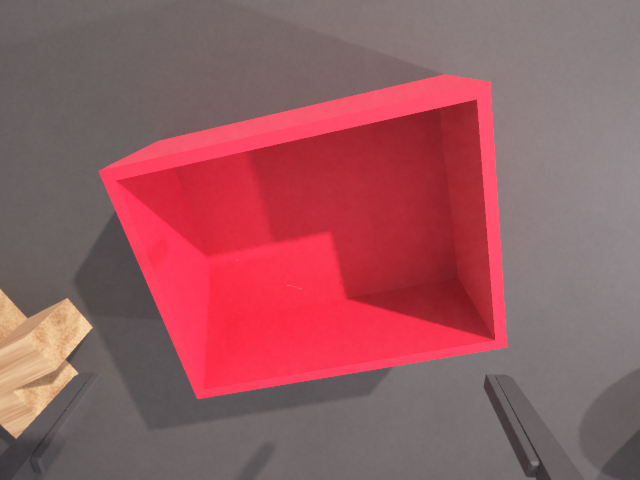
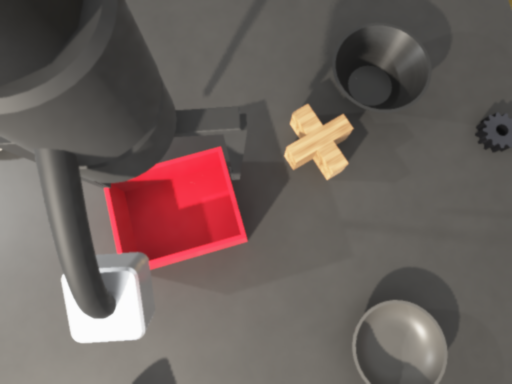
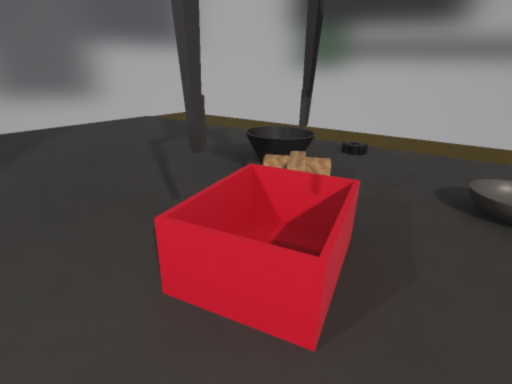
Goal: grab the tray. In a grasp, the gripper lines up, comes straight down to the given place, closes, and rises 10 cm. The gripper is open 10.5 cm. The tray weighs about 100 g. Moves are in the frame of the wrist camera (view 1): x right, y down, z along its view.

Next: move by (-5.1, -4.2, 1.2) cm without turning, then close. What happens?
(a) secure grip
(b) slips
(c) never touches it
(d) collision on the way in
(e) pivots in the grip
c
